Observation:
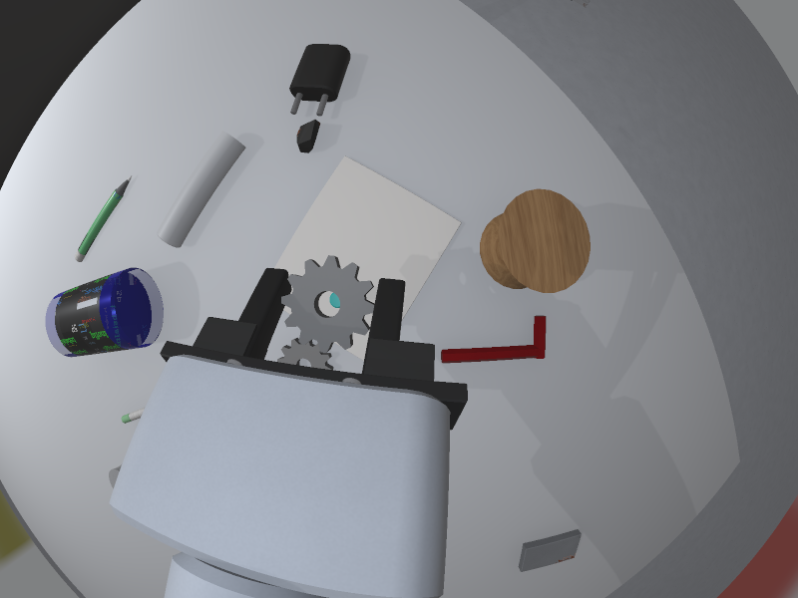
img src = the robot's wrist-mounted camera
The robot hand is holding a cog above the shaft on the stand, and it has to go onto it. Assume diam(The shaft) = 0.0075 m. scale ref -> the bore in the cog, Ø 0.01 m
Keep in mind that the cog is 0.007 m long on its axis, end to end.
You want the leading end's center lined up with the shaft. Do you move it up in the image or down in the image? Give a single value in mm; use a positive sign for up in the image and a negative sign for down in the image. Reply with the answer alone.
0.9

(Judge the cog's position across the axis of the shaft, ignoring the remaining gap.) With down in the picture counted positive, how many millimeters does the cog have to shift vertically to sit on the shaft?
-0.9 mm

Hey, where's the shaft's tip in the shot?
(337, 299)

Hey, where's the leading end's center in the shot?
(330, 303)

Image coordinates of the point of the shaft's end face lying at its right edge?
(344, 299)

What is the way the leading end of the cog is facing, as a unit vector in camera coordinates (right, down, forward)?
[0.00, -0.03, 1.00]

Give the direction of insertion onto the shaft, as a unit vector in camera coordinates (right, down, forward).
[0.00, -0.03, 1.00]

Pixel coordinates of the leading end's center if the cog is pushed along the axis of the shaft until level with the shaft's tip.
(339, 301)
